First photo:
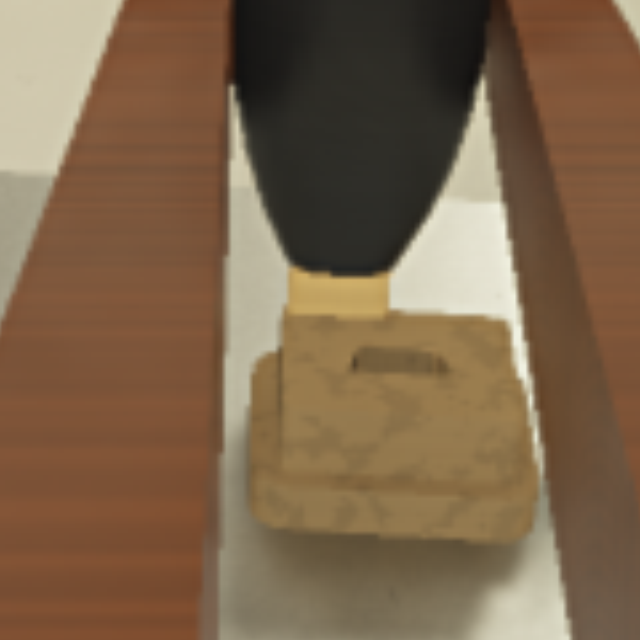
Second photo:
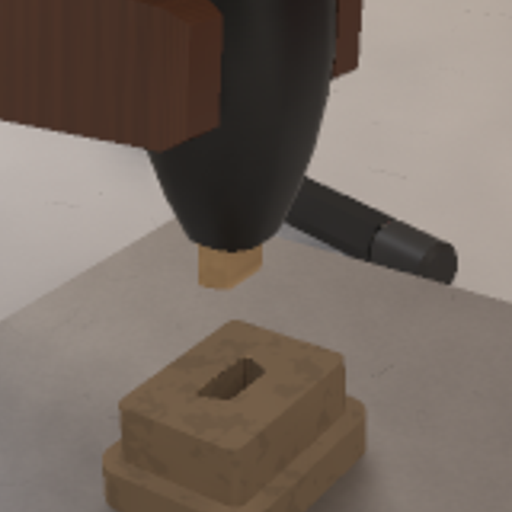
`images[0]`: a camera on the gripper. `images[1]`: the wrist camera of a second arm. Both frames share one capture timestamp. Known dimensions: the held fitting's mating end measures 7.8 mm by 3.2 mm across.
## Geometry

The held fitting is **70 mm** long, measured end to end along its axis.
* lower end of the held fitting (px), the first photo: (336, 305)
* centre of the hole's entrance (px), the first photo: (399, 360)
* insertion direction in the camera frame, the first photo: [-0.07, 0.92, 0.39]
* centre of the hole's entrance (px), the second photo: (234, 379)
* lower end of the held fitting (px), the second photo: (233, 275)
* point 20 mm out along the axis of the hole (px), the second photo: (224, 188)
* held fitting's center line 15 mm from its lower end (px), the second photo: (232, 136)
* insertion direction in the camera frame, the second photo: [0.04, 0.96, 0.28]
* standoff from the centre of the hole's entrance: 7.5 mm
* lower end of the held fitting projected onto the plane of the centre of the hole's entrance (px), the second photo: (236, 341)
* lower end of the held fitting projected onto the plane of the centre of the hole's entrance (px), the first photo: (328, 385)

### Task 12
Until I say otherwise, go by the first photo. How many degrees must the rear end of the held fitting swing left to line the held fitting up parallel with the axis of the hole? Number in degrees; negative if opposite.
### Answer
-1

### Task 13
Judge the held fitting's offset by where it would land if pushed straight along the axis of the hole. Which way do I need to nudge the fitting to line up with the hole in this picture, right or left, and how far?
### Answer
Right, 5.4 mm

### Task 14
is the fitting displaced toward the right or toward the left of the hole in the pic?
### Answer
toward the left

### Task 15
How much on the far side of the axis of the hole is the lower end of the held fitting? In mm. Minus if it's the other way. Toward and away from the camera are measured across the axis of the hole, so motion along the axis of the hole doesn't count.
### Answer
-4.5

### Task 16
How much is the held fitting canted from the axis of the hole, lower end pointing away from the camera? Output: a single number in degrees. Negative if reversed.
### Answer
-2

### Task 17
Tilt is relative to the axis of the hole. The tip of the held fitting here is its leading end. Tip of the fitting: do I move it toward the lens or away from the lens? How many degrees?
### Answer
Away from the lens, 2°

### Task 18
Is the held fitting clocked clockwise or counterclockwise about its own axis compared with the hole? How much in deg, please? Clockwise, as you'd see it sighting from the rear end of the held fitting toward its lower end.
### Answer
0 deg

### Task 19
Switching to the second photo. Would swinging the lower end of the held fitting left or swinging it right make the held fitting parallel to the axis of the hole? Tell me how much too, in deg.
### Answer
right, 2 deg

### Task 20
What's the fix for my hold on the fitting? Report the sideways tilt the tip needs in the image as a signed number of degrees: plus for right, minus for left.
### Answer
2°

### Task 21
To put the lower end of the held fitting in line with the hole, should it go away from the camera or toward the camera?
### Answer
toward

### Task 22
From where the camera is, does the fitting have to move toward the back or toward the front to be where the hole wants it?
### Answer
front
